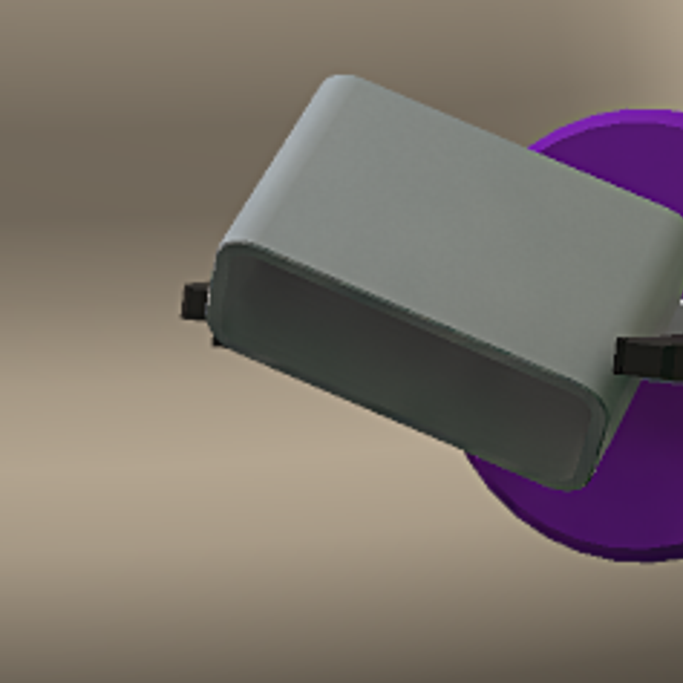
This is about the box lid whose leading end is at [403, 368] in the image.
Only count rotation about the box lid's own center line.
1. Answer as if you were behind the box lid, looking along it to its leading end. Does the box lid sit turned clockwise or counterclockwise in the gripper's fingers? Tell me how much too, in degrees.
counterclockwise, 24 degrees
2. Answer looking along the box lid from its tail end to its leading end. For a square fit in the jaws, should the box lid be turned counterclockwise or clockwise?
clockwise
